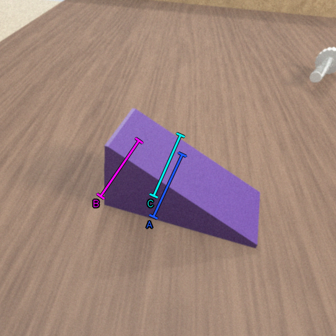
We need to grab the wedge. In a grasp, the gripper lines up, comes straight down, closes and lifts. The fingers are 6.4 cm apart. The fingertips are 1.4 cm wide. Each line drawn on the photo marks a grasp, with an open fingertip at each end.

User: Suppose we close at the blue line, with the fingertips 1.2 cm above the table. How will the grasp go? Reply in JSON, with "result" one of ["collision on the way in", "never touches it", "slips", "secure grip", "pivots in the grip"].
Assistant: {"result": "secure grip"}
